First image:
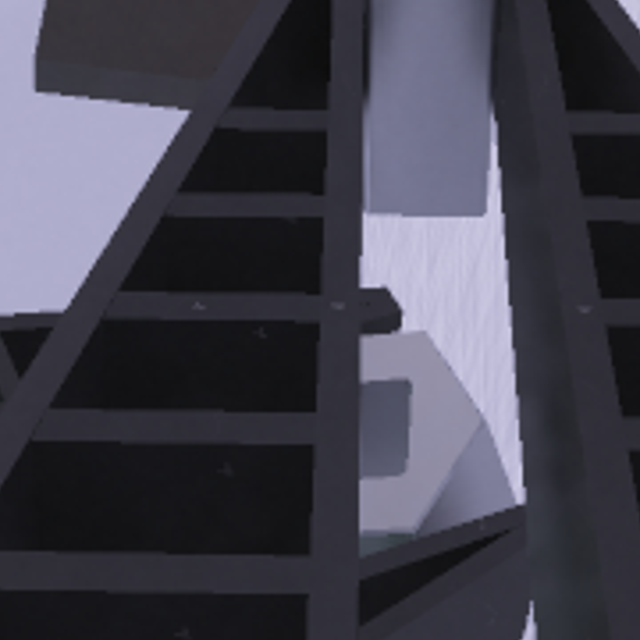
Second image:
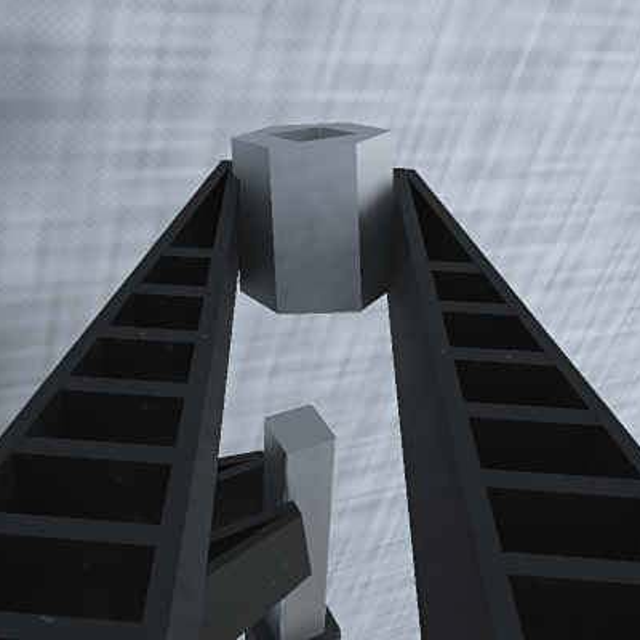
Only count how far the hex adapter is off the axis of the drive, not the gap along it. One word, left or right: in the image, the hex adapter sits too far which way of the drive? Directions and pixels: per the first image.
left

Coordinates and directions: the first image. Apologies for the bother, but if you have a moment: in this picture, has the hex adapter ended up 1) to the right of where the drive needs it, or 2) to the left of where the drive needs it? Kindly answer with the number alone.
2

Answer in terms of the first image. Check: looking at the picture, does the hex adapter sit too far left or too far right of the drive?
Too far left

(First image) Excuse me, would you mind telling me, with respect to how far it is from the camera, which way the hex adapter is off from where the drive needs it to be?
Too near the camera

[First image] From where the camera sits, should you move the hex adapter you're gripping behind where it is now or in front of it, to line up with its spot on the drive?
Behind

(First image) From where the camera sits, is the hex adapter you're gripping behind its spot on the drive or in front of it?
In front

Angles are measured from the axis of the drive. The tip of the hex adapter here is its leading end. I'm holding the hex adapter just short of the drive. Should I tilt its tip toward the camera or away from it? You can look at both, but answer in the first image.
Away from the camera.

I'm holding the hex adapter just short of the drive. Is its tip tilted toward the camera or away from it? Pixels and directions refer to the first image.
Toward the camera.

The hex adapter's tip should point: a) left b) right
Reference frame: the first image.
b
